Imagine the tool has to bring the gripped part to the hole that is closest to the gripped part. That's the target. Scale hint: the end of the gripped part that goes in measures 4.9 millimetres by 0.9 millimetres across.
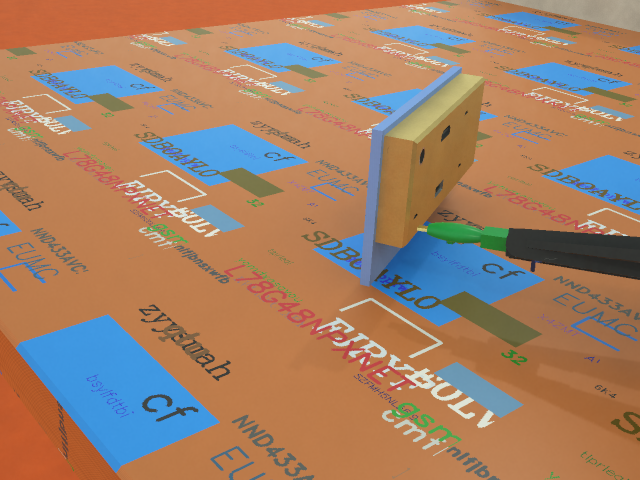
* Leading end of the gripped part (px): x=418, y=227
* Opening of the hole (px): x=415, y=216
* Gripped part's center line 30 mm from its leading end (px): x=488, y=237
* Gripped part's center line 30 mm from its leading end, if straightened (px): x=487, y=242
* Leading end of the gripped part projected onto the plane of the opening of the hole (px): x=408, y=225
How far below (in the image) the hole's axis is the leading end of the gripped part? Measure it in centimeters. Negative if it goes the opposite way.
+0.44
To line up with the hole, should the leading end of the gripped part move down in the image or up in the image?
Up
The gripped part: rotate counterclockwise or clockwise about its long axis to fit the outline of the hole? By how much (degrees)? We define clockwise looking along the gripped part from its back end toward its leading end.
Unclear from this view: probably between 29 degrees clockwise and 12 degrees counterclockwise. I'd look again from closer, or from another side.
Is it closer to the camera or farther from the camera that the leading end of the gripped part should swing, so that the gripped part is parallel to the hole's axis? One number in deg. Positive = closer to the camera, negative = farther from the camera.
+1
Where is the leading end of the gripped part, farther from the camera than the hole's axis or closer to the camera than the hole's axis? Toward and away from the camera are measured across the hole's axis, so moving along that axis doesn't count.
Closer
